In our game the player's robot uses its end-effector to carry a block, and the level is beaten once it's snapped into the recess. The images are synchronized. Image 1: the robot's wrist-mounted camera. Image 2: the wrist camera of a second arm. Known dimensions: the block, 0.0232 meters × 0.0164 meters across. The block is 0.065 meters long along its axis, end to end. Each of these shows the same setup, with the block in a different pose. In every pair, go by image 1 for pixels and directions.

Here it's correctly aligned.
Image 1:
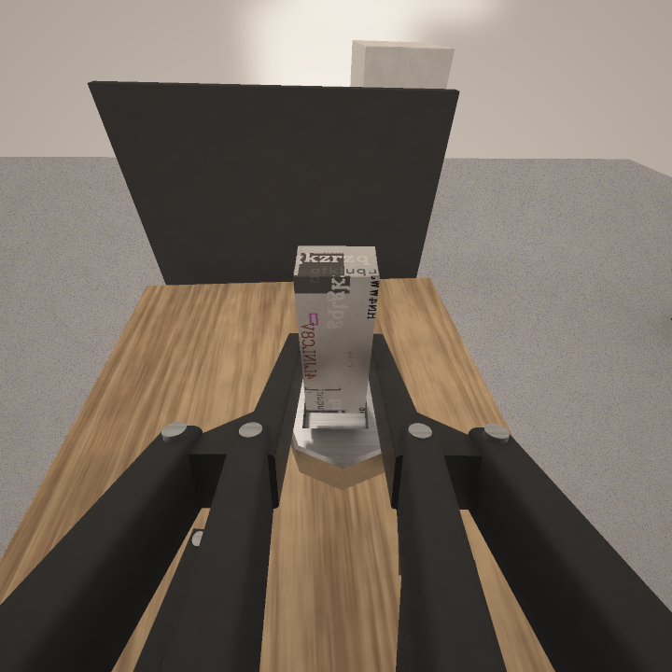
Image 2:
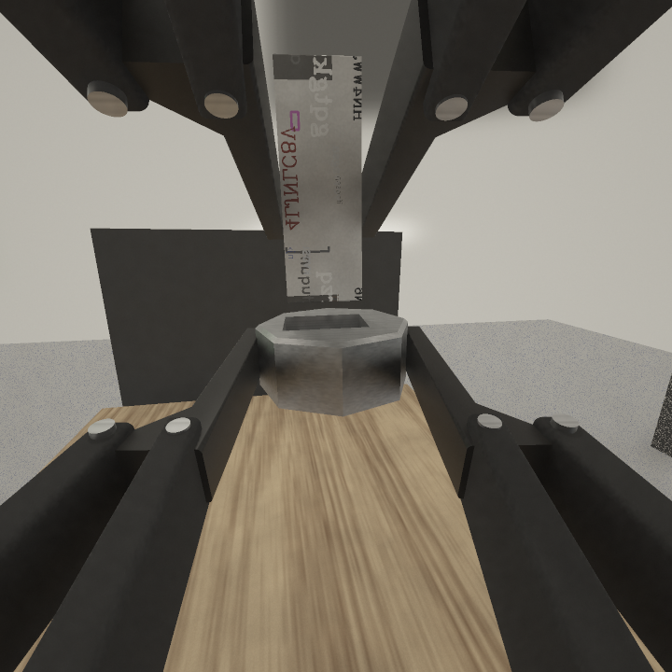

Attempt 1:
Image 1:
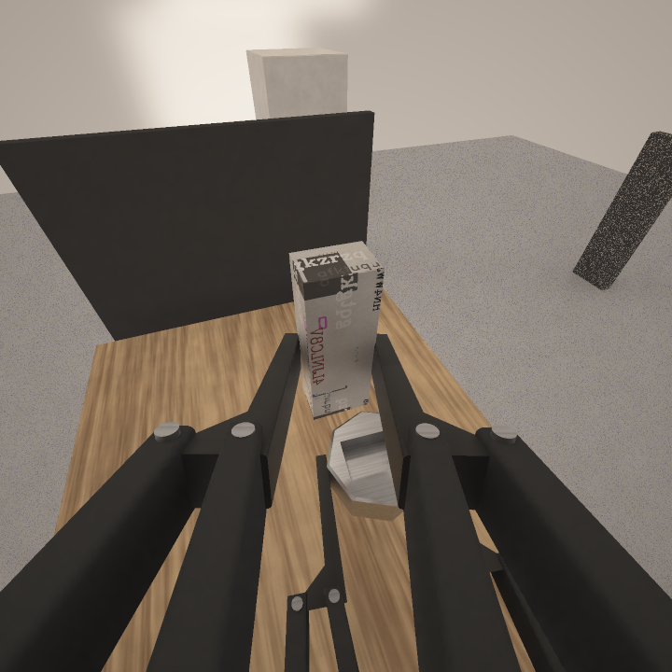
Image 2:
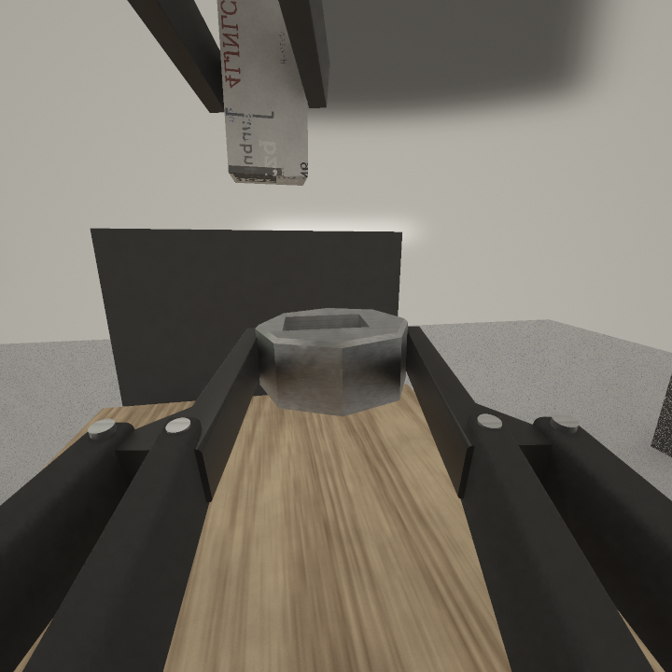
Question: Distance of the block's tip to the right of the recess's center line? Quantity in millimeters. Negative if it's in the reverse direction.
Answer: -17.0
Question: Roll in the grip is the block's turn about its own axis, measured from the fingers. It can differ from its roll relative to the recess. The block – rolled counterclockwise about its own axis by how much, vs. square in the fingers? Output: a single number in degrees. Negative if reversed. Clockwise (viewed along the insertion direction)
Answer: 19
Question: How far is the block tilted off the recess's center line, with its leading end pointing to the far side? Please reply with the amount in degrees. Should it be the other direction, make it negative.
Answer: 0
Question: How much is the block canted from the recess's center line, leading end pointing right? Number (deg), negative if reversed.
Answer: -2
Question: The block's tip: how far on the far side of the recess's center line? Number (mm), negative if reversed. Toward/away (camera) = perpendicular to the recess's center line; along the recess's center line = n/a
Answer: 1.6
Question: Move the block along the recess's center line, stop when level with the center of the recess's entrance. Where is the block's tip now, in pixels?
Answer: (337, 449)
